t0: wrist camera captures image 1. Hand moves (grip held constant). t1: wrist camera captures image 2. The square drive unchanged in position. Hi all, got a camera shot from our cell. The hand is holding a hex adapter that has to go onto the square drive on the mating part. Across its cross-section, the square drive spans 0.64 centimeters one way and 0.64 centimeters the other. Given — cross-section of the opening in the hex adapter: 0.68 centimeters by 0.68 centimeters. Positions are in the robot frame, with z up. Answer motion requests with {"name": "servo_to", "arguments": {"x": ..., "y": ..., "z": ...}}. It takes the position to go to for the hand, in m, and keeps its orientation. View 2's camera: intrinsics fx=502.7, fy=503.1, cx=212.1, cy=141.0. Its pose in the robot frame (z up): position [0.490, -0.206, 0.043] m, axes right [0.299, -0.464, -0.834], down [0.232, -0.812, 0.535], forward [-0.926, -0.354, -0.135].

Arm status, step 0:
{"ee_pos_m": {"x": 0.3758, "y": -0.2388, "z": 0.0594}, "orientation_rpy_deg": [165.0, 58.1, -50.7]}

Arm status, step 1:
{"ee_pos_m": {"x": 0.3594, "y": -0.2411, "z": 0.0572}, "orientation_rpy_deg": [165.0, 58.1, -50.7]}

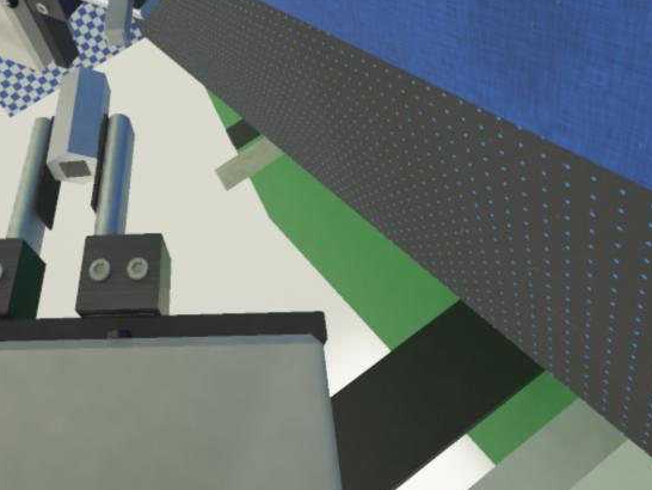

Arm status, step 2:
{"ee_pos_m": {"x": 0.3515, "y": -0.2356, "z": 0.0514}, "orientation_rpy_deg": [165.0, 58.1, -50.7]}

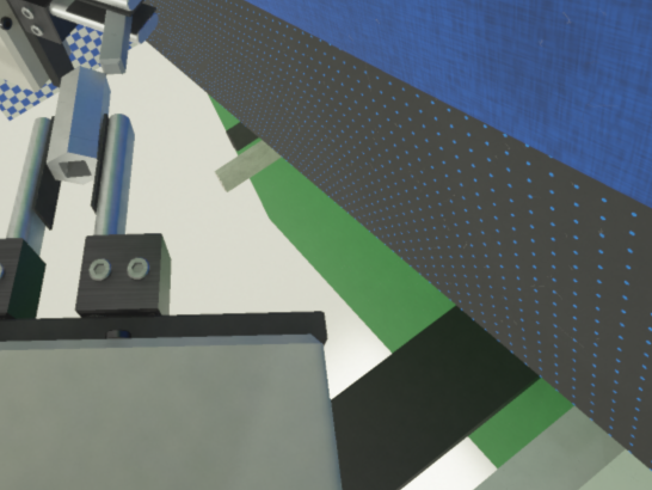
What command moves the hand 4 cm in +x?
{"name": "servo_to", "arguments": {"x": 0.3915, "y": -0.2356, "z": 0.0514}}
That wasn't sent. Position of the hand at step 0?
{"x": 0.3758, "y": -0.2388, "z": 0.0594}
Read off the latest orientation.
[165.0, 58.1, -50.7]
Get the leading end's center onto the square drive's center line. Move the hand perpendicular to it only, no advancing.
{"name": "servo_to", "arguments": {"x": 0.3571, "y": -0.2355, "z": 0.0438}}
